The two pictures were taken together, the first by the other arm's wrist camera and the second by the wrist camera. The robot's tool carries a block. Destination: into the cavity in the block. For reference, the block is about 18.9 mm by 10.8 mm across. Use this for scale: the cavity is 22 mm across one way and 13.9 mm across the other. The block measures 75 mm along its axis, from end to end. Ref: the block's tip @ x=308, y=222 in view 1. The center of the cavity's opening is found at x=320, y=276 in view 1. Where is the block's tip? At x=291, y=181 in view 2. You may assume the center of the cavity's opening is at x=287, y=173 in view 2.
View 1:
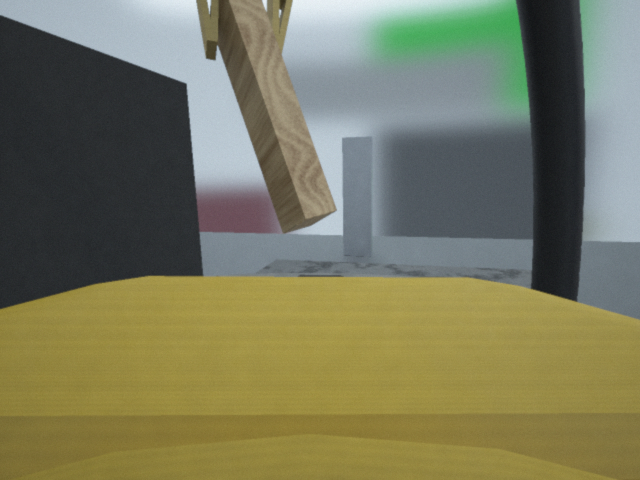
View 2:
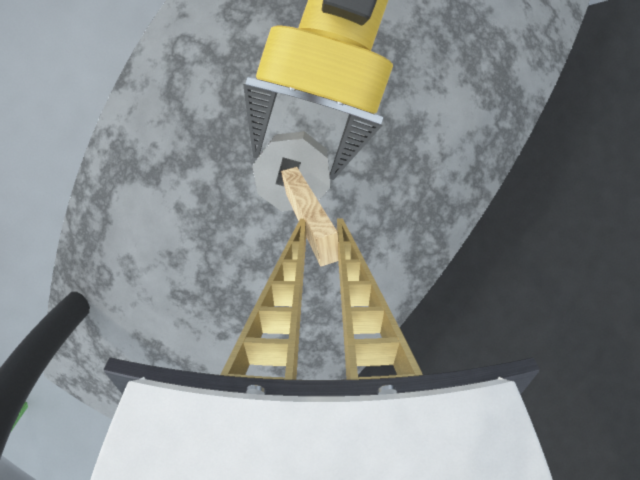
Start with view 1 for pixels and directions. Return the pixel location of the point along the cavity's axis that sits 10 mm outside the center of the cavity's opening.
x=320, y=244
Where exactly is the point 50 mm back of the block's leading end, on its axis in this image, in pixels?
x=257, y=75
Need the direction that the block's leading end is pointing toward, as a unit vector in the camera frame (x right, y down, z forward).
[0.33, 0.94, -0.06]
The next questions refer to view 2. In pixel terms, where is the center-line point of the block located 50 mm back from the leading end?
x=313, y=221
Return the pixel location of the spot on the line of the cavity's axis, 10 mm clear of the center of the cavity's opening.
x=286, y=178
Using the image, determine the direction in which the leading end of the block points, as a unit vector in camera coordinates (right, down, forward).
[-0.32, -0.58, 0.75]
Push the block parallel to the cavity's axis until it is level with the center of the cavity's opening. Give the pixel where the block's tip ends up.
x=293, y=172
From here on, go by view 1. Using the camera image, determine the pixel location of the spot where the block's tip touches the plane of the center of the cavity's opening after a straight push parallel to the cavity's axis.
x=308, y=276
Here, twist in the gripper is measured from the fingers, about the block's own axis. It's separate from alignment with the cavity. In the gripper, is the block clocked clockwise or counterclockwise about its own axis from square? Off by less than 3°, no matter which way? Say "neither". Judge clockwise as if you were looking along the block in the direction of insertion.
Counterclockwise
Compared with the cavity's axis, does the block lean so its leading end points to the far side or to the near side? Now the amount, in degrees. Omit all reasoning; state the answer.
Near side, 0.4°
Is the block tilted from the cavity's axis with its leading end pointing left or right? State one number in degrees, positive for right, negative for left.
19.7
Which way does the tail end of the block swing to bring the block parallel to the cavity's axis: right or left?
Right
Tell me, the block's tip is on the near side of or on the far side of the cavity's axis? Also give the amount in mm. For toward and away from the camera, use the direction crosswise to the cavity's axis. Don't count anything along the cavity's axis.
Near side, 1.6 mm
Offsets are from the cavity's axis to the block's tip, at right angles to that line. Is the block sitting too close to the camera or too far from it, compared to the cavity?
Too close
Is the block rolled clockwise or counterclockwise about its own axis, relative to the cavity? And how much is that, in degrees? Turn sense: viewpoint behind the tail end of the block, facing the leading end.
Counterclockwise, 25.6°
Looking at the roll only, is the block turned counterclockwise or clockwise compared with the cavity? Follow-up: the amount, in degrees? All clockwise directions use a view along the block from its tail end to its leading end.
Counterclockwise, 25.6°
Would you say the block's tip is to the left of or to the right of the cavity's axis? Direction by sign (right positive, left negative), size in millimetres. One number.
-3.8
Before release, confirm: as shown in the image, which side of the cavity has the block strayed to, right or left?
Left
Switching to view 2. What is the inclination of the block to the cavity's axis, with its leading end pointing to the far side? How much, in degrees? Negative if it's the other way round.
-1.1
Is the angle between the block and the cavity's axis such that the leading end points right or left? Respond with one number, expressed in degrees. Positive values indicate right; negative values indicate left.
-19.7
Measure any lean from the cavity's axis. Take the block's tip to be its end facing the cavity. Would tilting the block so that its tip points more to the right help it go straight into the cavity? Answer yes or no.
yes
